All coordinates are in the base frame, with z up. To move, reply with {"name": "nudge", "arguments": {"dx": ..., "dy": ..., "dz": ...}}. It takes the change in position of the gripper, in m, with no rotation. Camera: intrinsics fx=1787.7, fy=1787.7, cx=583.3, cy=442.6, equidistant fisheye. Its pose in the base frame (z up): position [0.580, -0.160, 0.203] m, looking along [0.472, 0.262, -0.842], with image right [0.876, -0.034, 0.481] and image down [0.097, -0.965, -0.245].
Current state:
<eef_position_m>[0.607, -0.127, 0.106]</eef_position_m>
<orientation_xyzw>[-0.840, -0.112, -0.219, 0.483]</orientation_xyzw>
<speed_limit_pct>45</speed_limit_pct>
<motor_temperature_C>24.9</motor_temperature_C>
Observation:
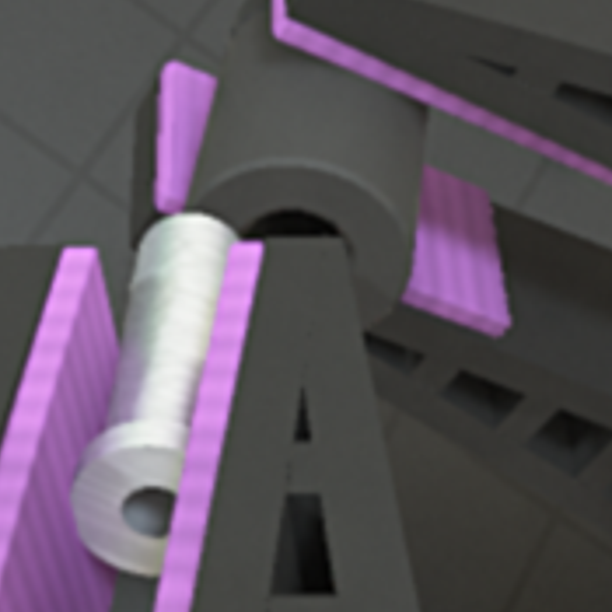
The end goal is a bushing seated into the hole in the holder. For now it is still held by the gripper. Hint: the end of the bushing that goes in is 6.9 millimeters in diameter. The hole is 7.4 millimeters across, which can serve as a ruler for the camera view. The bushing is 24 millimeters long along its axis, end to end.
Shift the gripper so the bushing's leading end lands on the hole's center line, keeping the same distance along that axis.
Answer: {"name": "nudge", "arguments": {"dx": 0.007, "dy": -0.003, "dz": -0.003}}
